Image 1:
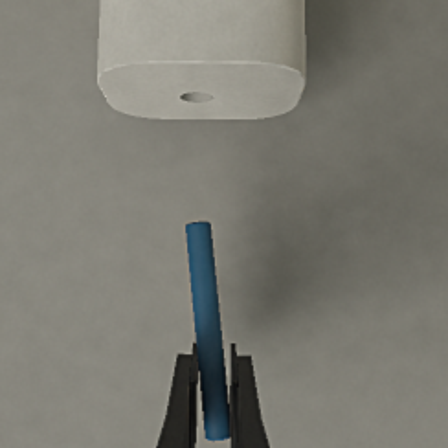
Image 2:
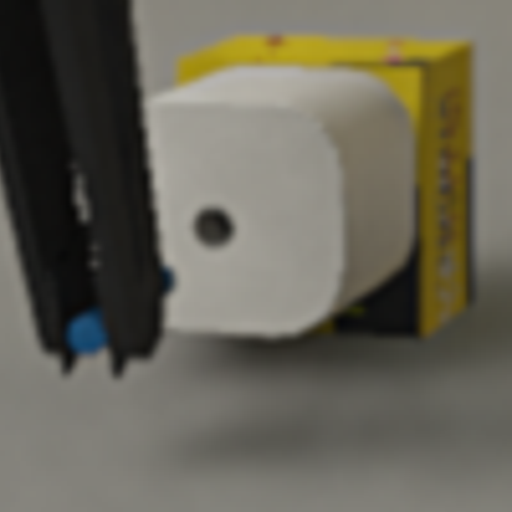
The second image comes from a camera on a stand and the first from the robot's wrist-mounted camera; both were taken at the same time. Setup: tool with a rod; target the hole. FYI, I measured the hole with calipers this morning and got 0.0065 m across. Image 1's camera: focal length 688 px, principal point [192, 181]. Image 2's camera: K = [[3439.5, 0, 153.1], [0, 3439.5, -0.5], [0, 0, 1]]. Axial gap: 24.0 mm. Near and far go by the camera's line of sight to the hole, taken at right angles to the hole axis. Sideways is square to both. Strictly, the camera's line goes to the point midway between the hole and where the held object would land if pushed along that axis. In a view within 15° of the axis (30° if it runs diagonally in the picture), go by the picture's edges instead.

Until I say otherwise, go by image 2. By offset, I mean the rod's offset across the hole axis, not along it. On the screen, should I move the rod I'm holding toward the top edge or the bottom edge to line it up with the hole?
top
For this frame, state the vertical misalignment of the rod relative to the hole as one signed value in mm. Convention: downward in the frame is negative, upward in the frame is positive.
-2.9 mm
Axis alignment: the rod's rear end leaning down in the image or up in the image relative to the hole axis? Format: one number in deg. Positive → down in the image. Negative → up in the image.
3.0
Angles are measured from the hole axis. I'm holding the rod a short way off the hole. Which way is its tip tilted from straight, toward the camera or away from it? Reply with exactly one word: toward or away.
away
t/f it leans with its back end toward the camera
true
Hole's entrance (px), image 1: [196, 97]
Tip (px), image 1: [197, 223]
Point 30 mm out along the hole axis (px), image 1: [194, 253]
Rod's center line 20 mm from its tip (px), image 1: [208, 329]
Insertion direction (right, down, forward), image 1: [0.02, -0.98, 0.19]
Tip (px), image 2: [160, 279]
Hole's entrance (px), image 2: [213, 227]
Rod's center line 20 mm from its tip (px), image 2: [124, 308]
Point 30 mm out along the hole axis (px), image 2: [141, 265]
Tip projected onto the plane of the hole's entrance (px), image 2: [217, 248]
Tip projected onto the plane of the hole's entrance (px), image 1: [199, 102]
